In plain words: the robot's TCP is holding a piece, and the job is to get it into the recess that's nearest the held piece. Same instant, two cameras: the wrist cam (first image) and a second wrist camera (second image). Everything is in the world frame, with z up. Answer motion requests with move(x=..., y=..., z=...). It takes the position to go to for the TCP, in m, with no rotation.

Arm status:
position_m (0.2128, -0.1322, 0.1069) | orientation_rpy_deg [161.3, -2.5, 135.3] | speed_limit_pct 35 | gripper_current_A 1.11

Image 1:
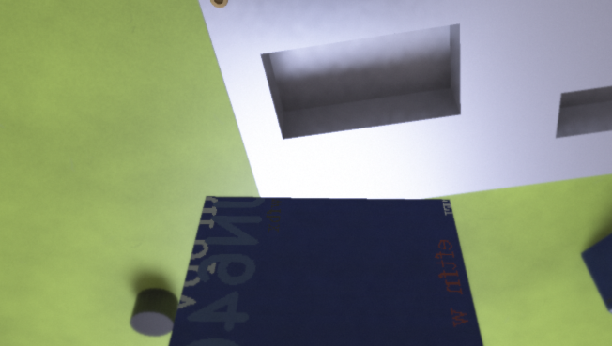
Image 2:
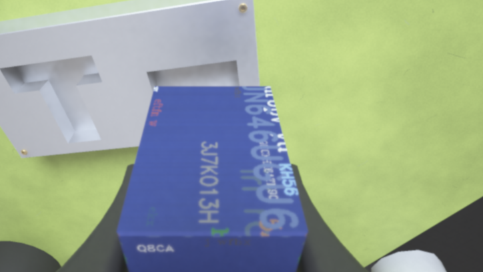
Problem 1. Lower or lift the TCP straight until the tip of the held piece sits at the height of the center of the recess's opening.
move(x=0.2128, y=-0.1322, z=0.0636)
